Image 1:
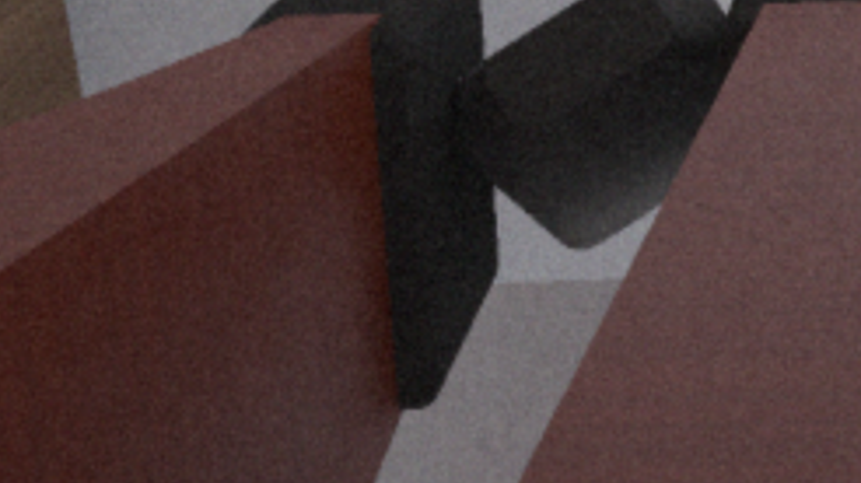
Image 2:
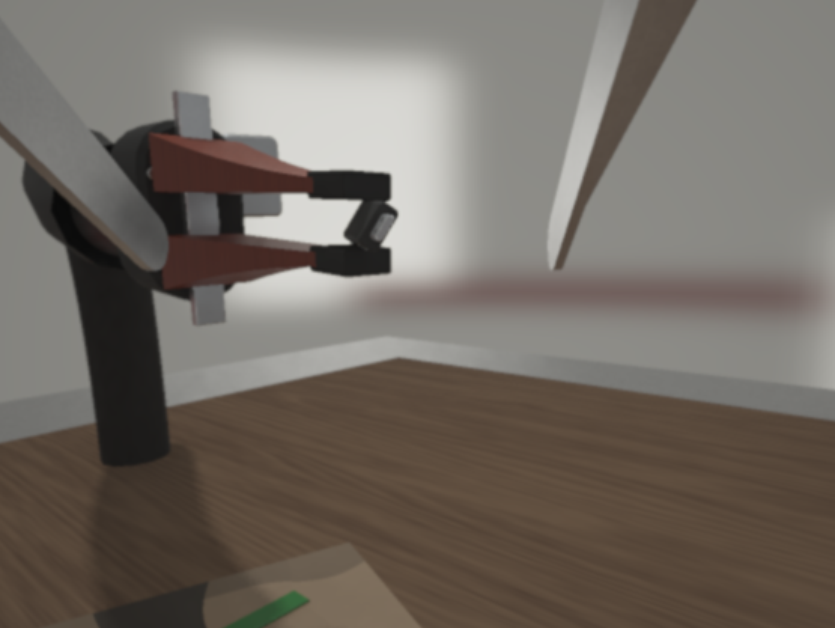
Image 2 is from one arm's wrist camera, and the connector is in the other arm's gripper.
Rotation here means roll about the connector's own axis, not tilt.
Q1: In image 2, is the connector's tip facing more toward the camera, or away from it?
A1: toward
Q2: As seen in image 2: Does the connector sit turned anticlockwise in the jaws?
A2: no
